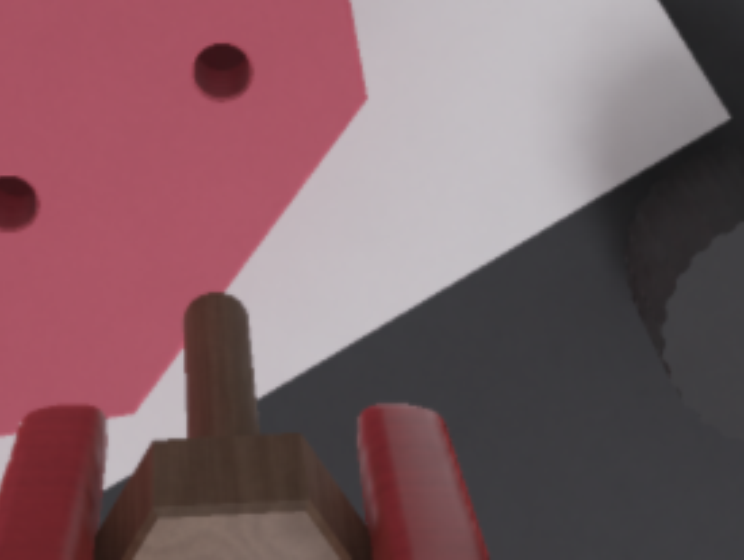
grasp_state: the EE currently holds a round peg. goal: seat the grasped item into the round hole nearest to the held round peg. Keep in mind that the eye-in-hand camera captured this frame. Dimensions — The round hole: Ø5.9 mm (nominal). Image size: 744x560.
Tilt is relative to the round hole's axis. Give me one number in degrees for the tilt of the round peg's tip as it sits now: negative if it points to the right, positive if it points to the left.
+2°
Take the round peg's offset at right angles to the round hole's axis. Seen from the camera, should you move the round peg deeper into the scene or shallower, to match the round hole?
Shallower
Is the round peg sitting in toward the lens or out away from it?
out
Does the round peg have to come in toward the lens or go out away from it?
in
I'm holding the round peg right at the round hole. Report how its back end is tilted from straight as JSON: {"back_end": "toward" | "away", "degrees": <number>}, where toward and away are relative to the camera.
{"back_end": "away", "degrees": 5}
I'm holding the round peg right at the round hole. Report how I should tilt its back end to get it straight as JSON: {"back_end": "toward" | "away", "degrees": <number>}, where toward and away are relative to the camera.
{"back_end": "toward", "degrees": 5}
